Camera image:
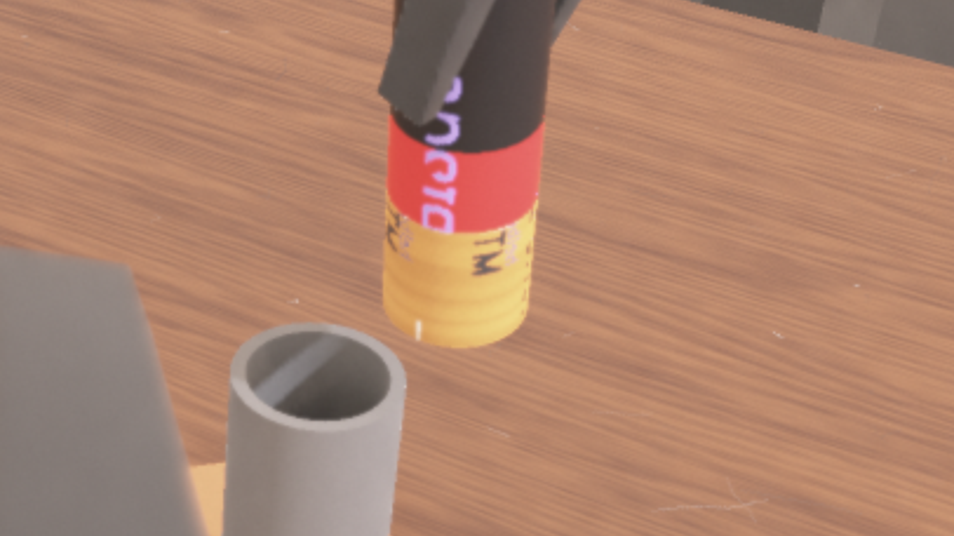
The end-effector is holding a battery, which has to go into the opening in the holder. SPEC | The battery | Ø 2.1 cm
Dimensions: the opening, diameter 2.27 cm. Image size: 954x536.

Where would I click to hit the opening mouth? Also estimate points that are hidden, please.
[317, 375]
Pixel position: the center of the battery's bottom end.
[454, 302]
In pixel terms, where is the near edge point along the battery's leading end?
[451, 349]
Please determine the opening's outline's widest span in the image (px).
146 px
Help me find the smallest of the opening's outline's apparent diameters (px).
89 px
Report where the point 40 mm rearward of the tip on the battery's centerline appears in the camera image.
[468, 77]
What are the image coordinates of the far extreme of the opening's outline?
[323, 332]
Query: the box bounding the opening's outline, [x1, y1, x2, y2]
[245, 331, 390, 421]
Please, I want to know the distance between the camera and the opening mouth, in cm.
34.6 cm
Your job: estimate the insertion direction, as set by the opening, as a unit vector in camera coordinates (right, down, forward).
[0.01, 0.82, 0.58]
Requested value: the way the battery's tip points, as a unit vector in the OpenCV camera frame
[0.07, 0.78, 0.62]
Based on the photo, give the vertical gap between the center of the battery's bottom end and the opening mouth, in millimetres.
20 mm
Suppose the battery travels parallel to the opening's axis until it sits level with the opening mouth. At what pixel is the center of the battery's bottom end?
[441, 409]
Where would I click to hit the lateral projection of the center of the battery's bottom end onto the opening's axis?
[326, 269]
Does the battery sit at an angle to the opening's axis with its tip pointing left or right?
right
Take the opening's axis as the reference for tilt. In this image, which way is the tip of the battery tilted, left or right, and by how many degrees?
Right, 3 degrees
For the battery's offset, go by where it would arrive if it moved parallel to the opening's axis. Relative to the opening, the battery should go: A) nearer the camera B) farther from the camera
B
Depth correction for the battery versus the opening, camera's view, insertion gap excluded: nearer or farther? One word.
farther
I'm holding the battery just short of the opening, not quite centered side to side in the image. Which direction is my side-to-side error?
Rightward.
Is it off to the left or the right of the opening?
right
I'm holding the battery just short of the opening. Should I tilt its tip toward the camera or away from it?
Toward the camera.
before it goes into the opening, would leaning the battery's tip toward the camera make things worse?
no
